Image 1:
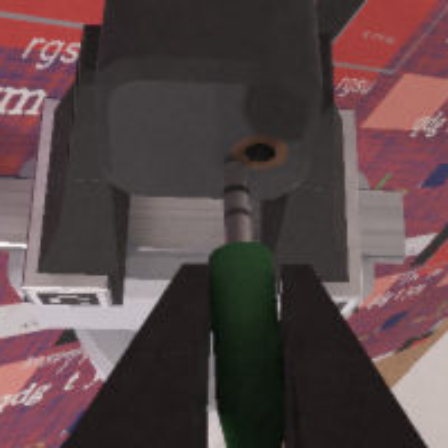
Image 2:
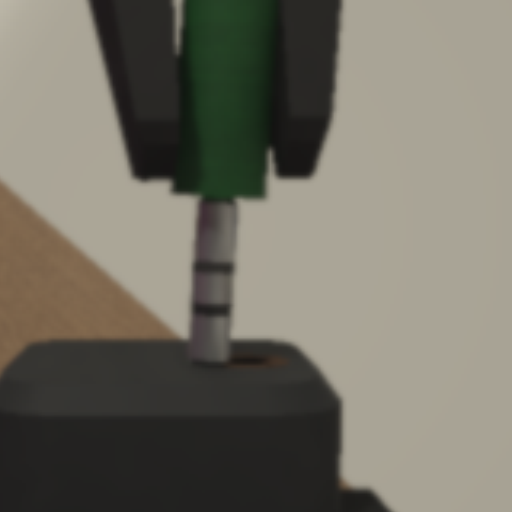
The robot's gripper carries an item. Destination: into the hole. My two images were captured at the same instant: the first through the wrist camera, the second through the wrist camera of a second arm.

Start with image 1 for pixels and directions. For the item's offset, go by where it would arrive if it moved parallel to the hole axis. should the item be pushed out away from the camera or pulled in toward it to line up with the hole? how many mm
pulled in toward the camera, 3 mm
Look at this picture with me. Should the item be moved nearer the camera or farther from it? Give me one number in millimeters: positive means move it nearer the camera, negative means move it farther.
+3 mm
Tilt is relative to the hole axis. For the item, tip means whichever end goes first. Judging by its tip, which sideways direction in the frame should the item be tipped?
Right
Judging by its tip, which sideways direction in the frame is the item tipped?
Left
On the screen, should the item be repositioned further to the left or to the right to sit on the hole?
It should be repositioned further to the right.
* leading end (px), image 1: (233, 165)
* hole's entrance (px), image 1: (260, 152)
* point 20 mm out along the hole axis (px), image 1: (263, 290)
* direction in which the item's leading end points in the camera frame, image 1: [-0.06, -0.73, 0.68]
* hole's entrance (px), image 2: (245, 361)
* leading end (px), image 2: (207, 364)
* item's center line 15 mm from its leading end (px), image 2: (218, 184)
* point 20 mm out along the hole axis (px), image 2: (246, 126)
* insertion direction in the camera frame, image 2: [0.00, 1.00, 0.05]
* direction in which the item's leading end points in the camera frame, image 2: [-0.06, 1.00, 0.05]
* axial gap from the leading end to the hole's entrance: 0.000 m
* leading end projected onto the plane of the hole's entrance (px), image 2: (207, 366)
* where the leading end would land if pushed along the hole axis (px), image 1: (233, 164)
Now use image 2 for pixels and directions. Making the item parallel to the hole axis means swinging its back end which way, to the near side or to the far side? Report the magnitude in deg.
0°
